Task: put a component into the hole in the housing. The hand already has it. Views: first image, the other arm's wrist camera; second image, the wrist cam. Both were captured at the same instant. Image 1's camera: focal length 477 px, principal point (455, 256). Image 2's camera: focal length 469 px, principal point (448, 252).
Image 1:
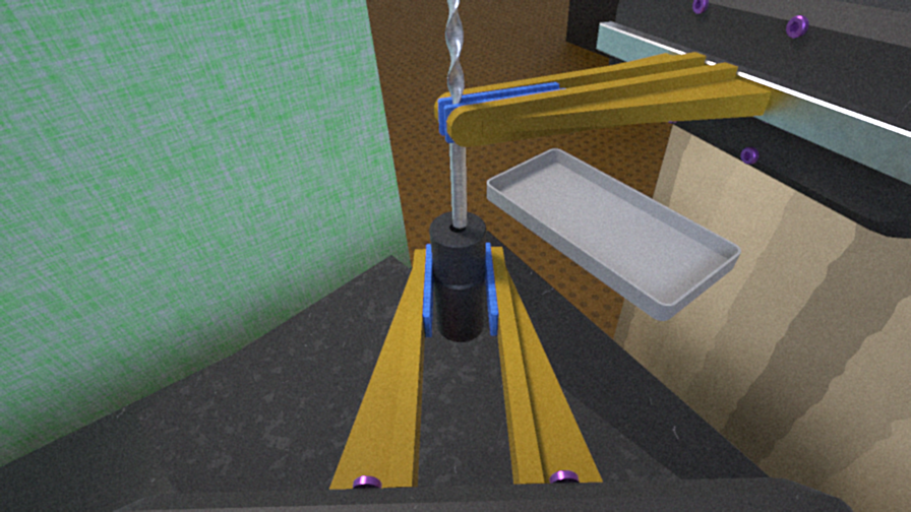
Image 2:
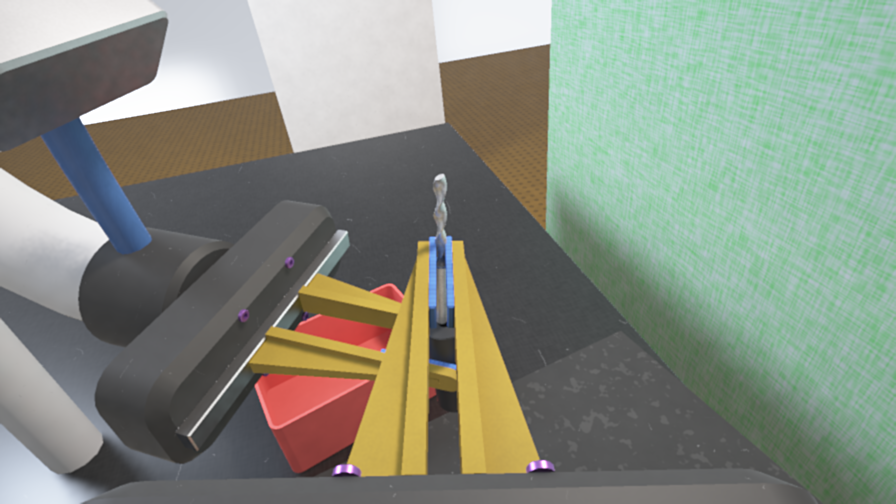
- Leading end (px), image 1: (459, 225)
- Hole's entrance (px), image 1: (457, 227)
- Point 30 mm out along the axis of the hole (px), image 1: (455, 137)
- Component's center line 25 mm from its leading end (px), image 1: (457, 146)
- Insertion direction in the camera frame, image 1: [0.03, 0.73, 0.68]
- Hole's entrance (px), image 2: (444, 322)
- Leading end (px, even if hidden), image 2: (441, 320)
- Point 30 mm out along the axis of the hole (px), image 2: (435, 261)
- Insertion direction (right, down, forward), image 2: [0.11, 0.80, 0.59]
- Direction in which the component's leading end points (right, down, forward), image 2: [0.00, 0.78, 0.62]
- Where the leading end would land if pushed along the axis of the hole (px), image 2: (442, 323)
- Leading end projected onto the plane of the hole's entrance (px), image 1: (460, 229)
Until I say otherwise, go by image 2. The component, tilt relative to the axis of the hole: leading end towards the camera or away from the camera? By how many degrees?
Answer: 2.3° away
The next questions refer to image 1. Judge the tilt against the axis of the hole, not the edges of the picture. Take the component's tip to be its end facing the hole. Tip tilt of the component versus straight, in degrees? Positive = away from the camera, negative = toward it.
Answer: -6.2°
